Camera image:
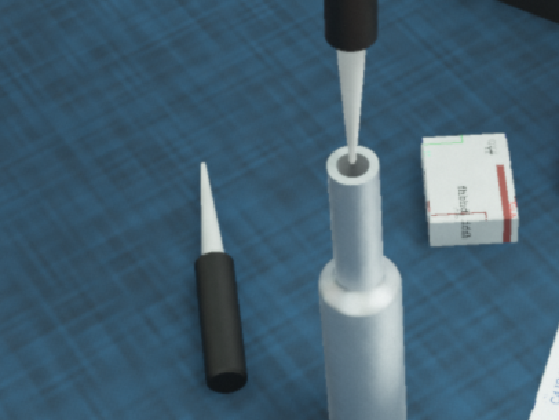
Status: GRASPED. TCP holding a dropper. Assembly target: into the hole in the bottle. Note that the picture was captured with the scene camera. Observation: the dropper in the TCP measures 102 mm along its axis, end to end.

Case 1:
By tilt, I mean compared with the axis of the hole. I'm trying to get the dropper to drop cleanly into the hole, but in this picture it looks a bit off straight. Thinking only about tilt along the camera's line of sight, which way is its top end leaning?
Away from the camera
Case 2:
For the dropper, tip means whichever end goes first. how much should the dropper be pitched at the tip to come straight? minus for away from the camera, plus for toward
-3°
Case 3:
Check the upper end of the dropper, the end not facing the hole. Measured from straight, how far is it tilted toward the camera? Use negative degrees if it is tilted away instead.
-3°
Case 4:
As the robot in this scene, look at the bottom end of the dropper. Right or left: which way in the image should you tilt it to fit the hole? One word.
right
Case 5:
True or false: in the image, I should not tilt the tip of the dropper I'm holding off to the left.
True
